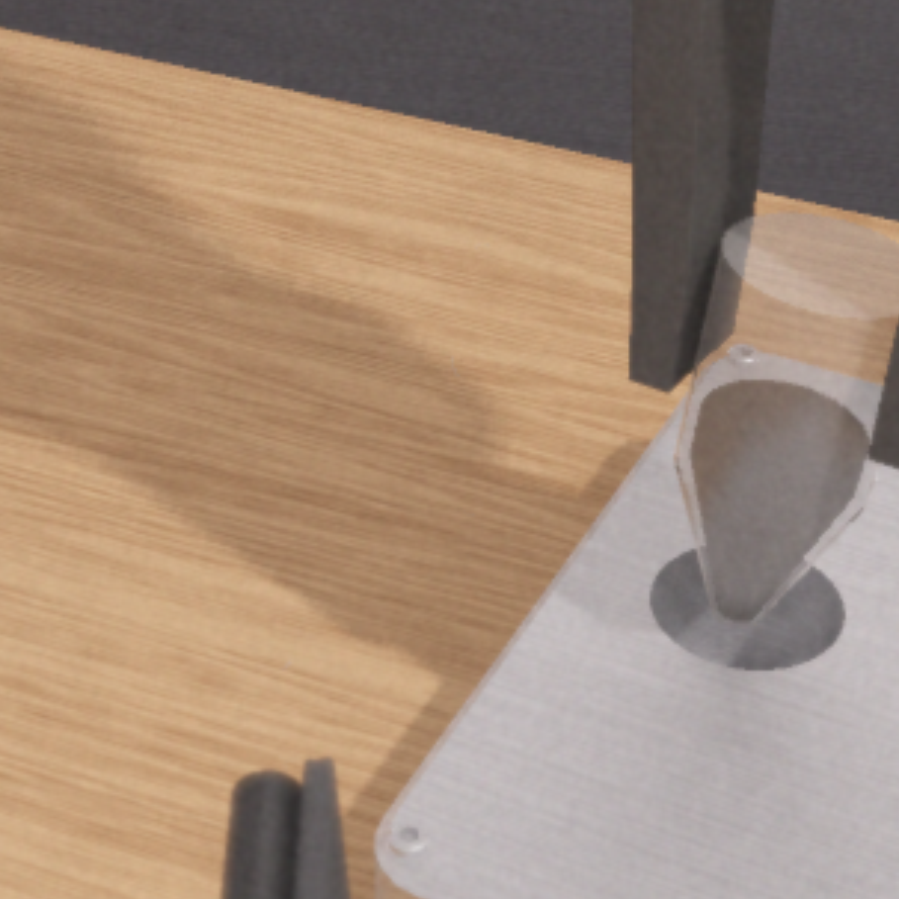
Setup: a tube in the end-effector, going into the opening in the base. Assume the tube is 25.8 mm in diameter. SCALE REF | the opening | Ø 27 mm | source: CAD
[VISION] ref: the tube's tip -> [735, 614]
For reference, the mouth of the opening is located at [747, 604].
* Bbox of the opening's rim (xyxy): [649, 542, 844, 670]
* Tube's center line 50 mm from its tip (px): [819, 293]
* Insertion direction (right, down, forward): [-0.04, 0.79, 0.61]
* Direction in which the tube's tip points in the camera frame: [-0.15, 0.82, 0.56]
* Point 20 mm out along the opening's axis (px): [763, 489]
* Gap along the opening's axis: 2 mm
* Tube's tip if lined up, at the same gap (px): [749, 591]
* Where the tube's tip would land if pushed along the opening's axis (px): [733, 626]
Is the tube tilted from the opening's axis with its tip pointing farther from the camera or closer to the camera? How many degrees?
Closer, 4°
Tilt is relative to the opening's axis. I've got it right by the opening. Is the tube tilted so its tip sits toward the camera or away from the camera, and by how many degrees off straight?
Tip toward the camera, 4°
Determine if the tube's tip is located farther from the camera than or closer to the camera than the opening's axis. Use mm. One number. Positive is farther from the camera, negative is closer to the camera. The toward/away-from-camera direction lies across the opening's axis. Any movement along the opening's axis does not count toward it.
-5
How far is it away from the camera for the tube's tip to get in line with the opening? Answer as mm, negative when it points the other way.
+5
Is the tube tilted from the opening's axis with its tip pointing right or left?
Left
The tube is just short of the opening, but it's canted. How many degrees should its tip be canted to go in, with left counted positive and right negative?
-5°
